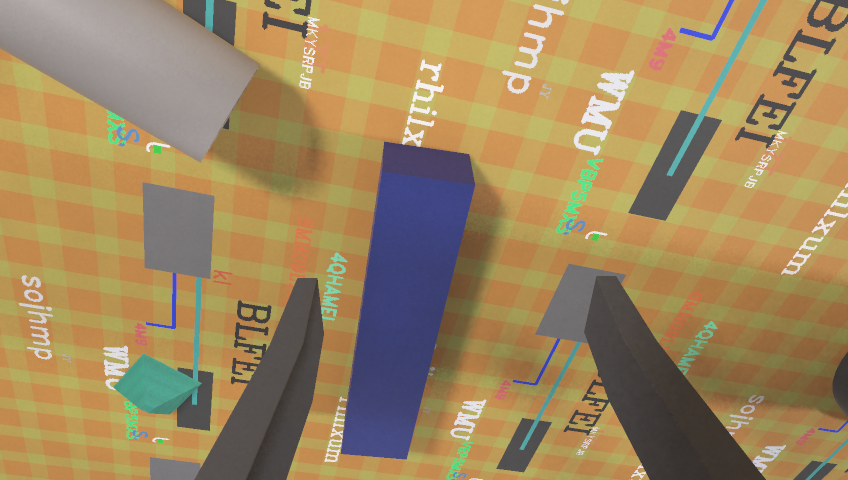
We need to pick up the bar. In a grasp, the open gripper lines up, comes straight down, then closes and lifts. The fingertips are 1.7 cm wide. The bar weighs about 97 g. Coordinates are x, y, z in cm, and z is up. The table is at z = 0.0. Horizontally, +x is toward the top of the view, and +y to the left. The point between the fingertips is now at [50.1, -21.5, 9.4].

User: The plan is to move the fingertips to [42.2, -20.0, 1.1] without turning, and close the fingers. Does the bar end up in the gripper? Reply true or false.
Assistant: true
